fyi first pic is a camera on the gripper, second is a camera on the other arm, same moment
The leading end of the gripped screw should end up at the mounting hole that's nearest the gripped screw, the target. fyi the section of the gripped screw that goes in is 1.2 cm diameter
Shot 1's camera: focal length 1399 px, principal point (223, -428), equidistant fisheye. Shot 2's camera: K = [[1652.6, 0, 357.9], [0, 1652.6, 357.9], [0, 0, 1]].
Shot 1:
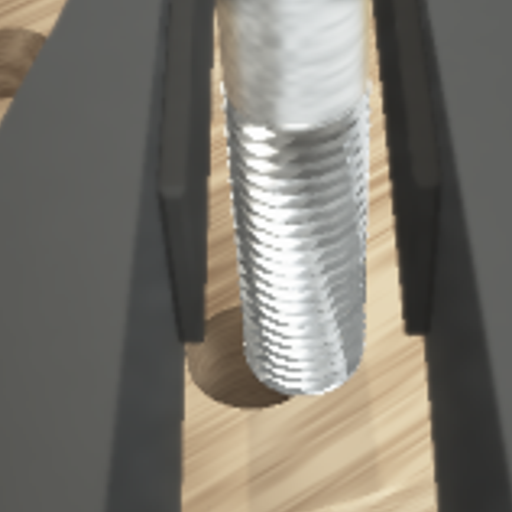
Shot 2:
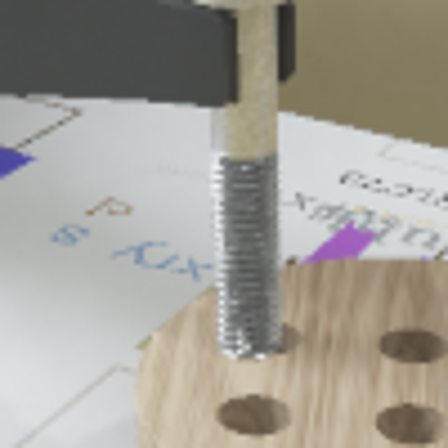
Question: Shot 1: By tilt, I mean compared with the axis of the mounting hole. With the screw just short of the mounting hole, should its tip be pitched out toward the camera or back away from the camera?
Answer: Out toward the camera
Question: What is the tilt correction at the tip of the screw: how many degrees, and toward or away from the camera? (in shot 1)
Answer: 2° toward the camera
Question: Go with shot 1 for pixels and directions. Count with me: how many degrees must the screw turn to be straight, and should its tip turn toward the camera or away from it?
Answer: 2 degrees, toward the camera.
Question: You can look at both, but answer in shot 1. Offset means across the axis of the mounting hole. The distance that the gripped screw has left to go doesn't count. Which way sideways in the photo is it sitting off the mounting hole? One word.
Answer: right
